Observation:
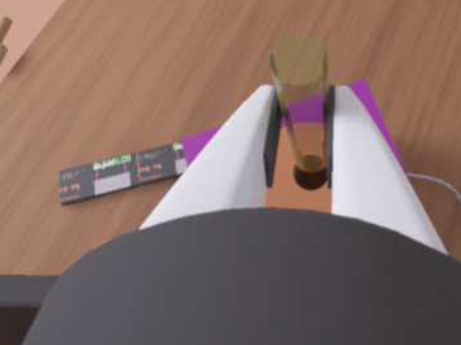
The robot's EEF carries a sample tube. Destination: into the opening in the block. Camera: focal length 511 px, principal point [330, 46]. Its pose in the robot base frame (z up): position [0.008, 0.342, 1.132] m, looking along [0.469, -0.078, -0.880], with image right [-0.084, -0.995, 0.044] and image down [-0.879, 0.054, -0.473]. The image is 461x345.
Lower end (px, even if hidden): [312, 154]
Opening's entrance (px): [311, 172]
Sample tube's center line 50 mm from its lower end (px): [304, 100]
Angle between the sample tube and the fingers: 63°
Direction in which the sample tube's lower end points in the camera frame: [0.01, 0.49, 0.87]
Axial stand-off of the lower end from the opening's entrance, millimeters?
Hard to tell when looking along the axis: roughly 18 to 41 mm. A look from the side would settle it.
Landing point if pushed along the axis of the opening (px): [311, 171]
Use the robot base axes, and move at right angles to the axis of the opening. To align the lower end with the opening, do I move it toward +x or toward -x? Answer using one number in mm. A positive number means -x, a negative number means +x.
0.2
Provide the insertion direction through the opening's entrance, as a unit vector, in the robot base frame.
[0.00, 0.00, -1.00]
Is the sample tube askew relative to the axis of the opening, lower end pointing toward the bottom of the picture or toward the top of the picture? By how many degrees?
Down, 1°
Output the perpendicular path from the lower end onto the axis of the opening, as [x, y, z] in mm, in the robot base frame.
[-0.2, 0.1, 0.0]
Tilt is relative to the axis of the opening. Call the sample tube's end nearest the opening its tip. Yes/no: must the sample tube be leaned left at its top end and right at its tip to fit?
no
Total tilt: 3°
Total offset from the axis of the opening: 0.2 mm
